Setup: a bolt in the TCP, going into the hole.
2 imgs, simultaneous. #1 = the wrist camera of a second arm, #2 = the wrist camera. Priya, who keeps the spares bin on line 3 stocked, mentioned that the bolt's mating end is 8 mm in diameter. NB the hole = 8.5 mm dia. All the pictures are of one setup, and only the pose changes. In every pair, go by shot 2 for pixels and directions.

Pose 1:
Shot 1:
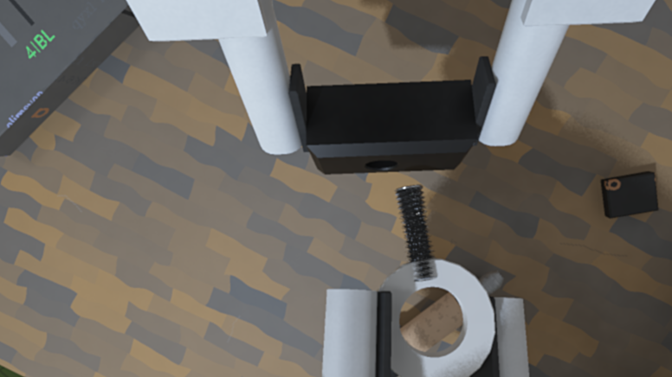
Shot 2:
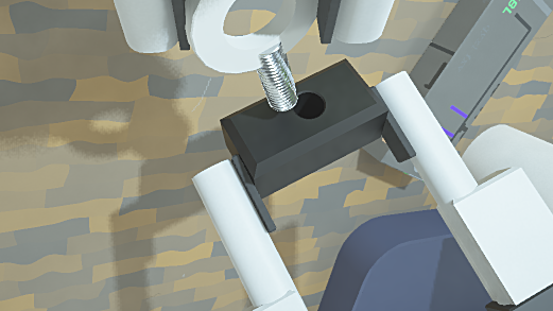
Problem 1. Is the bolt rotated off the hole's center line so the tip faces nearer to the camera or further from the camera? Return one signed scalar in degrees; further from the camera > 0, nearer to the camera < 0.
-1

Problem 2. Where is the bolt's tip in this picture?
(283, 99)

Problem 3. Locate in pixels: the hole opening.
(308, 104)

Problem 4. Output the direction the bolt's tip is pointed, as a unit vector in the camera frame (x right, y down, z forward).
[0.27, 0.55, 0.79]

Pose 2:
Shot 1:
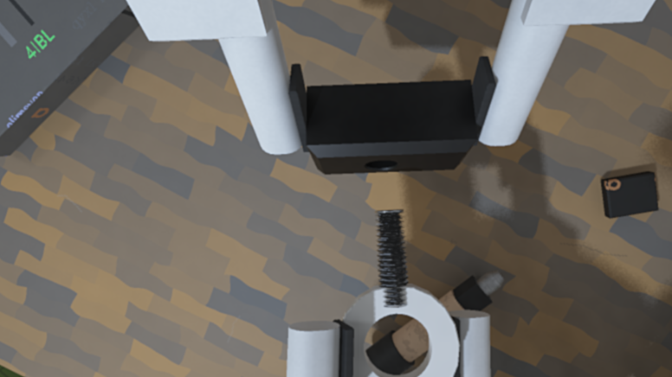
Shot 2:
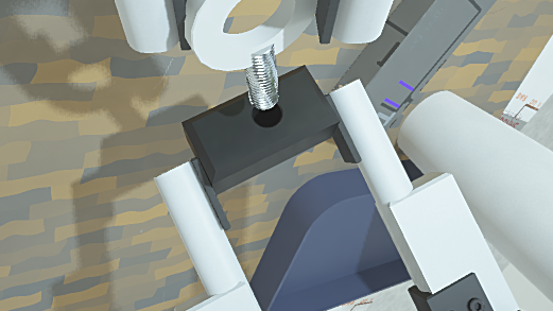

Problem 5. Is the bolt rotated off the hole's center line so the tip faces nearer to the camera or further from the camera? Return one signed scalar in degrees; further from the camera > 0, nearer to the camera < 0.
-8

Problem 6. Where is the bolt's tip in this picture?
(263, 97)

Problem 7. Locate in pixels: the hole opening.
(266, 112)

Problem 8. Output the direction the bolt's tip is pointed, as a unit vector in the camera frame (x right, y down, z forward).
[0.13, 0.53, 0.84]
